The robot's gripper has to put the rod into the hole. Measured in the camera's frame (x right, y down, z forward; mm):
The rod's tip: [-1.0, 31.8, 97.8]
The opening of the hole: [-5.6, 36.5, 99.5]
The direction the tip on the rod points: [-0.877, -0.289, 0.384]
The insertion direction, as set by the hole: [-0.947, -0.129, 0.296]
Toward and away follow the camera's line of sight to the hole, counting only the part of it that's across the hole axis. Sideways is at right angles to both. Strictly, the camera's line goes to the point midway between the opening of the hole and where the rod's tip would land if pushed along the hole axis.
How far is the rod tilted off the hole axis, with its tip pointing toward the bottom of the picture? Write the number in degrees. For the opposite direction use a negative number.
-11
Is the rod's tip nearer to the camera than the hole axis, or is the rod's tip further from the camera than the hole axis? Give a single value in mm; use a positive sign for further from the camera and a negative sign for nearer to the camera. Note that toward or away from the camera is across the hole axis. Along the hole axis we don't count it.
-2.2
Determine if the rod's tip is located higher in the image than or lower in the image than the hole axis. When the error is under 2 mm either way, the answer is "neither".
Higher
